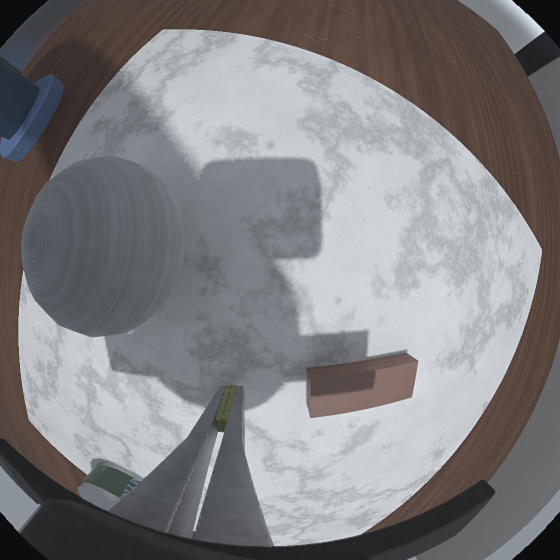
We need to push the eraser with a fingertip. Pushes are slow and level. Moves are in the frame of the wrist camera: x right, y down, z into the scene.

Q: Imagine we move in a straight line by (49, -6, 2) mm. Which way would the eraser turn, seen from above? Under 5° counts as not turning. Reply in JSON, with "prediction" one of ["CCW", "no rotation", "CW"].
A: {"prediction": "CW"}

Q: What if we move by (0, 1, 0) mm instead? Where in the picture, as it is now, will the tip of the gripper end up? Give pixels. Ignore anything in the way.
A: (232, 392)

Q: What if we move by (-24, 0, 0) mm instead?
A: (185, 386)
